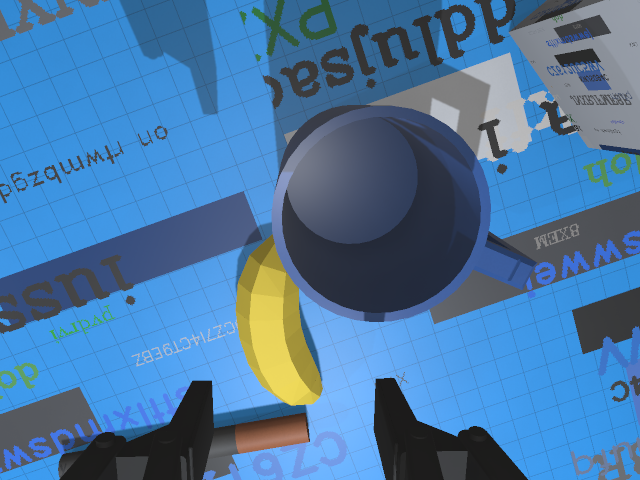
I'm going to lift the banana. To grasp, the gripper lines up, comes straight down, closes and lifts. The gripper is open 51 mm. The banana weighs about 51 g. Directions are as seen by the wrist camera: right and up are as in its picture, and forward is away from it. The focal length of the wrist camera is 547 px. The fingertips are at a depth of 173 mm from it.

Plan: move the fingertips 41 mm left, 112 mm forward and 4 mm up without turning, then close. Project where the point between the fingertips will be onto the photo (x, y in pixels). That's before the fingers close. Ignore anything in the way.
(226, 333)

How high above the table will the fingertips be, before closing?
18 mm

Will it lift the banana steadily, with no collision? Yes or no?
No

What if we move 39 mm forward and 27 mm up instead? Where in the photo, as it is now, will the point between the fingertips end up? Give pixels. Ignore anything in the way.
(299, 306)

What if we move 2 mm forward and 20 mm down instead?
(294, 465)

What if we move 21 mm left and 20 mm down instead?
(228, 469)
